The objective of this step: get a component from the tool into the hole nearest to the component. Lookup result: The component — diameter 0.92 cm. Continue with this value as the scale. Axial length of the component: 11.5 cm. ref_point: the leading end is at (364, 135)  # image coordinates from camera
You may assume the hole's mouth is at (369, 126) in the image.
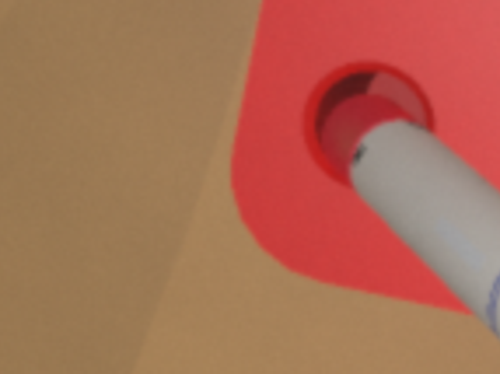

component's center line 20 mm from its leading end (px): (424, 192)
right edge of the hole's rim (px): (424, 125)
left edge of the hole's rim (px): (313, 126)
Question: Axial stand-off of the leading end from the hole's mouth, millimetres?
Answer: Unclear from nearly end-on: about 0 to 13 mm. A side view would settle it.
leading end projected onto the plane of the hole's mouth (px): (369, 132)
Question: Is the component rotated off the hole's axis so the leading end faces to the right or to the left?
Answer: left
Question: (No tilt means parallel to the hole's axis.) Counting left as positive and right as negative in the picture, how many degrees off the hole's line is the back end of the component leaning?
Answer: -24°
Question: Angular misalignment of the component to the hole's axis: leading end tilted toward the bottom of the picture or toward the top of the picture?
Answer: up
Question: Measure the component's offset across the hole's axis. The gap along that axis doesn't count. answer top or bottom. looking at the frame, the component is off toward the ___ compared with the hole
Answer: bottom
